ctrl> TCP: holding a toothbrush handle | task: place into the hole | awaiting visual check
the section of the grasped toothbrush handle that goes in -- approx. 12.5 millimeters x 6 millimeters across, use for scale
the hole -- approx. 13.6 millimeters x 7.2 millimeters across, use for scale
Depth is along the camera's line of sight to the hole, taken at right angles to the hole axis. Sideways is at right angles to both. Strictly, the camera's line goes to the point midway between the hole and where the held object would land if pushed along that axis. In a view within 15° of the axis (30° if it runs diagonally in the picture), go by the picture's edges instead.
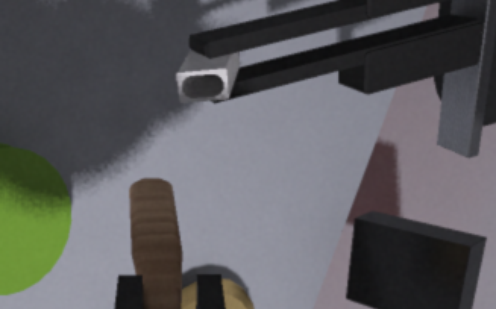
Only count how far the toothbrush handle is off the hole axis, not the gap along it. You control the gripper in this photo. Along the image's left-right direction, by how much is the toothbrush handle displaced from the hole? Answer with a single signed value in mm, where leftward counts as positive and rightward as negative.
+1.8 mm
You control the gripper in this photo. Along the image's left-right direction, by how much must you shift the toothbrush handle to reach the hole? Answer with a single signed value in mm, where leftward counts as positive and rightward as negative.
-1.8 mm
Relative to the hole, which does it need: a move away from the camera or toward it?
toward
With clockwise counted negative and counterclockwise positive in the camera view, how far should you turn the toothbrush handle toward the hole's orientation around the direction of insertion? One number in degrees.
+8°
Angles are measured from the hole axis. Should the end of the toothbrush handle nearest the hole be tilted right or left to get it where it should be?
right
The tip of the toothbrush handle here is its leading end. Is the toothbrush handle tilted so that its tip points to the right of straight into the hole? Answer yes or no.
no
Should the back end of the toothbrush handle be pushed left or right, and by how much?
Left, 14°
